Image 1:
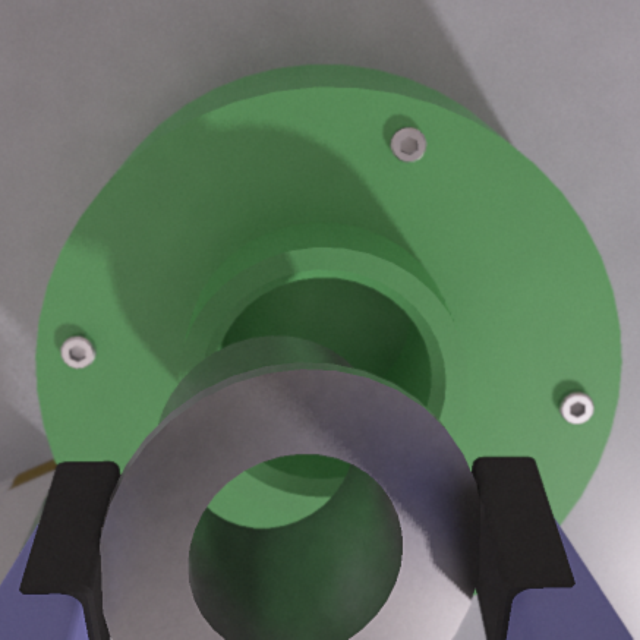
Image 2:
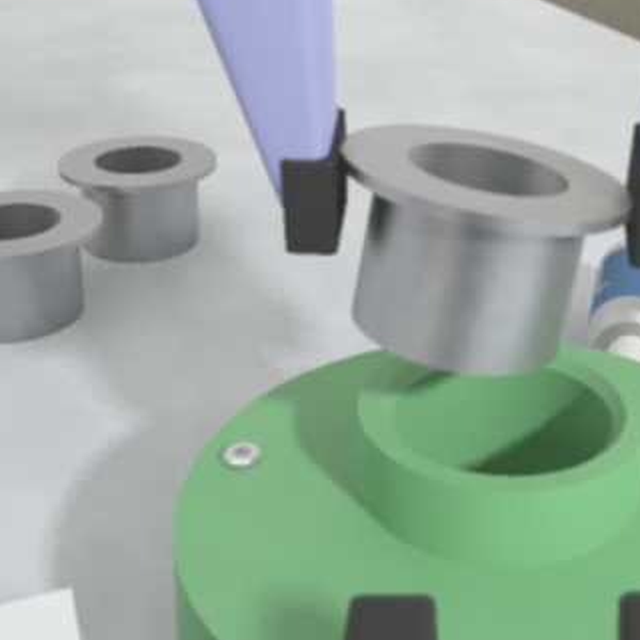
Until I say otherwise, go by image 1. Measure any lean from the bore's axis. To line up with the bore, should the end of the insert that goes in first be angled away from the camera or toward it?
toward
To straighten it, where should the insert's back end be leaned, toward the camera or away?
It should be leaned away from the camera.
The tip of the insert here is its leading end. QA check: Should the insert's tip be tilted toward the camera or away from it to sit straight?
The tip should be tilted 4° toward the camera.
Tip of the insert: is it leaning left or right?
Left.
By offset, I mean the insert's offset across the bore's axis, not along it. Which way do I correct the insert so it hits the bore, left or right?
right
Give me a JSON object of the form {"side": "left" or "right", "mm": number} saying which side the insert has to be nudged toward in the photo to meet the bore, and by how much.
{"side": "right", "mm": 8.3}
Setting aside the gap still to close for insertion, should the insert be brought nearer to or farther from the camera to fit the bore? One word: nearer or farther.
nearer
